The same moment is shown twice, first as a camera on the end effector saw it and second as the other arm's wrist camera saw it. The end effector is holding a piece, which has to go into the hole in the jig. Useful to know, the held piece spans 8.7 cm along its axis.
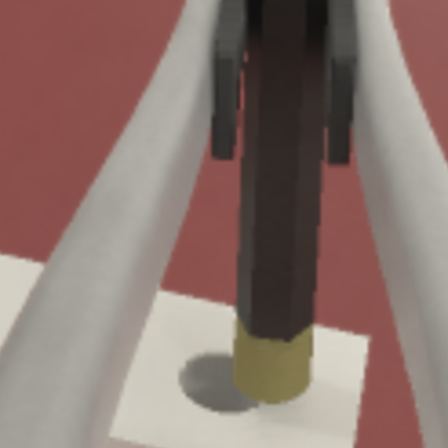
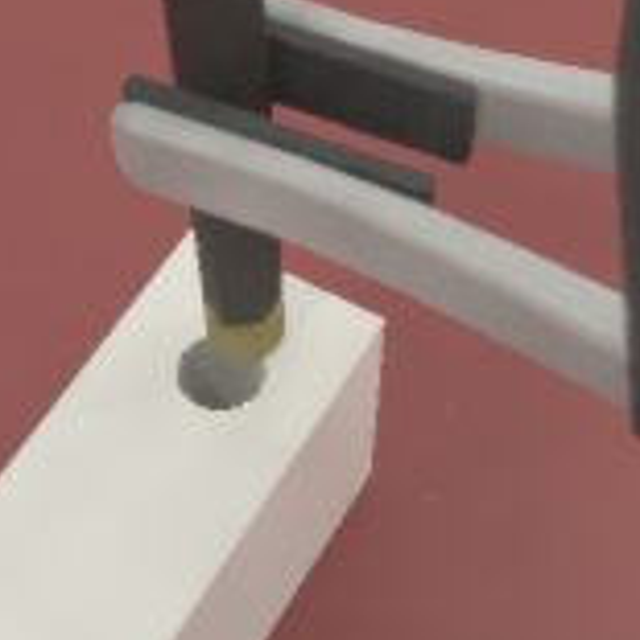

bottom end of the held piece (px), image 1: (271, 383)
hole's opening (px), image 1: (223, 381)
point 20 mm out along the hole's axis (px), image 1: (248, 231)
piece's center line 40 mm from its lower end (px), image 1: (286, 66)
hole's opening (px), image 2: (221, 371)
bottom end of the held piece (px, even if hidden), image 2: (246, 331)
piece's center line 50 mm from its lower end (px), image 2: (221, 79)
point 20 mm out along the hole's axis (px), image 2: (219, 269)
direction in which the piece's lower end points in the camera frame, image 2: [-0.04, 0.52, 0.85]
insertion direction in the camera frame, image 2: [-0.08, 0.61, 0.79]
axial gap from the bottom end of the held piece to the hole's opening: 1.3 mm
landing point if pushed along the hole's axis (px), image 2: (246, 337)
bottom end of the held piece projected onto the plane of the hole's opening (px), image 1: (269, 392)

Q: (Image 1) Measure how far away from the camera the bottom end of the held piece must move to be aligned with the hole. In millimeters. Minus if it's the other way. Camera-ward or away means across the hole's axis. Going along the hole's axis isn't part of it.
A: 0.3

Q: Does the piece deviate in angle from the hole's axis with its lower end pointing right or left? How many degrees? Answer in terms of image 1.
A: right, 6.3°

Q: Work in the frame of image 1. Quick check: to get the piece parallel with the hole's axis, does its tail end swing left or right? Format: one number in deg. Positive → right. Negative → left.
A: 6.3
